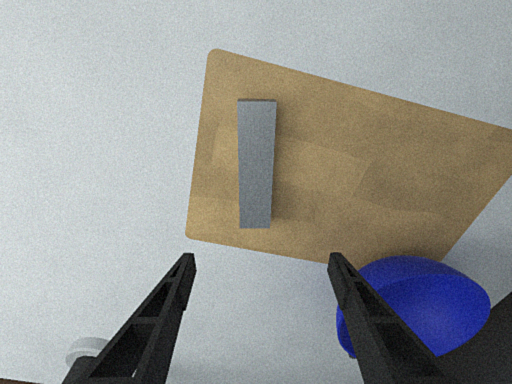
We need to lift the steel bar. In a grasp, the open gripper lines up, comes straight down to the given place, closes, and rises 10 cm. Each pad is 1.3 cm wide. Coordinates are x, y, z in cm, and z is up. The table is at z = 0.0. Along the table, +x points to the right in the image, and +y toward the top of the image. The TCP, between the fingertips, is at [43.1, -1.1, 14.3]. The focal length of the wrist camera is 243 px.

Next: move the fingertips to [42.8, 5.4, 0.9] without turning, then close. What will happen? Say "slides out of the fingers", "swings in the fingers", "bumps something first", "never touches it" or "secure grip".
swings in the fingers
